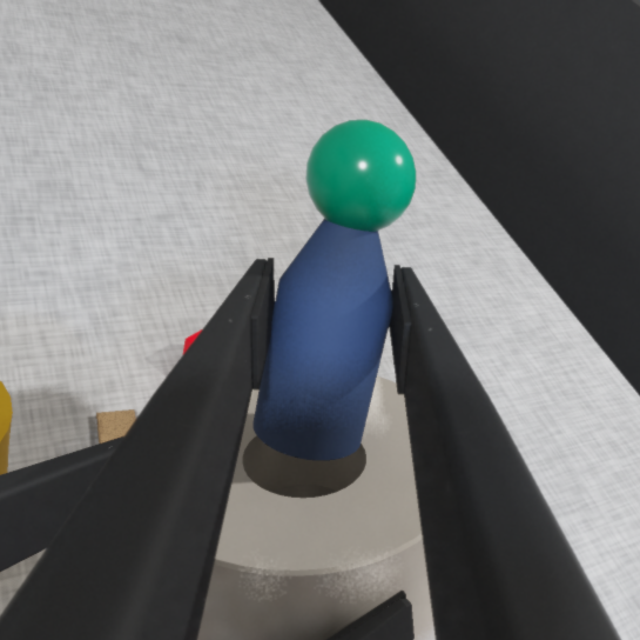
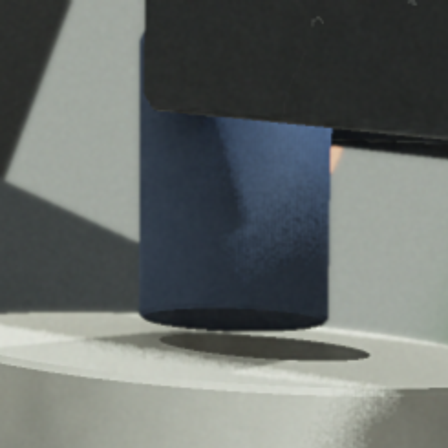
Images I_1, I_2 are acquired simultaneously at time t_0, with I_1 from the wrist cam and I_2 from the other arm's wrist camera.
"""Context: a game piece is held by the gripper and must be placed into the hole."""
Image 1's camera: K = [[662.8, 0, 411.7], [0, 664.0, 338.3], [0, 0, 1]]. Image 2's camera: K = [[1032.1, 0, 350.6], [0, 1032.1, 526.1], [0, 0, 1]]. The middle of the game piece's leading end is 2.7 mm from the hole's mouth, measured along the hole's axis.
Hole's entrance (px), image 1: [305, 456]
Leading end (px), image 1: [307, 433]
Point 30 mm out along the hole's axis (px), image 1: [308, 339]
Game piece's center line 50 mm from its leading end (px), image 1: [351, 222]
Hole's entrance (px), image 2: [266, 346]
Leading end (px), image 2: [234, 321]
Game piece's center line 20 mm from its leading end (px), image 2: [235, 168]
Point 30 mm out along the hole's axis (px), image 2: [280, 103]
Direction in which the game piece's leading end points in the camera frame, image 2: [-0.02, 1.00, 0.07]
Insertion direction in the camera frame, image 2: [-0.08, 0.96, 0.27]
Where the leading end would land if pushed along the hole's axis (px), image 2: [233, 341]
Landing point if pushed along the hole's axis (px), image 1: [307, 442]
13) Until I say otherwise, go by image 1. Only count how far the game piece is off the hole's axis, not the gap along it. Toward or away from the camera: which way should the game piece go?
Toward the camera
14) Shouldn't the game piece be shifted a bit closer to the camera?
Yes
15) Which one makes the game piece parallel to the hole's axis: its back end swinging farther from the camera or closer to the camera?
Closer
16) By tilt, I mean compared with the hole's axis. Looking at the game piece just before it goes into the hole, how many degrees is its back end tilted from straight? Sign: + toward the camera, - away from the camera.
-8.2°
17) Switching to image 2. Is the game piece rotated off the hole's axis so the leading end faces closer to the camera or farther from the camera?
Closer
